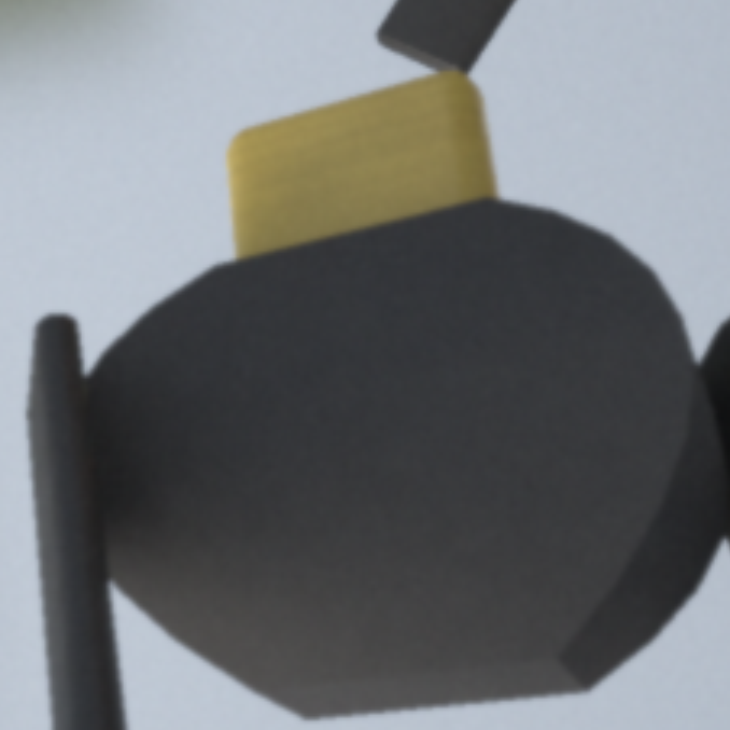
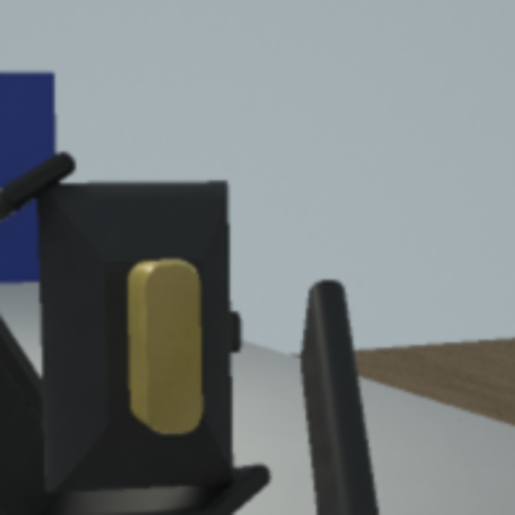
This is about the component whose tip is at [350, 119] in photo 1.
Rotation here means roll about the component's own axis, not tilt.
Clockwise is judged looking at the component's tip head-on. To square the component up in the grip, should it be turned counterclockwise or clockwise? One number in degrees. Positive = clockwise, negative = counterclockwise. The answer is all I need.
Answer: -31

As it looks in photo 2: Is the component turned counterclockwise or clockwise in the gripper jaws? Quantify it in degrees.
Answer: Clockwise, 31°

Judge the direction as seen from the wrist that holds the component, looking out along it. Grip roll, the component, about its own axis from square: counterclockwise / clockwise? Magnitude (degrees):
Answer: Counterclockwise, 31°
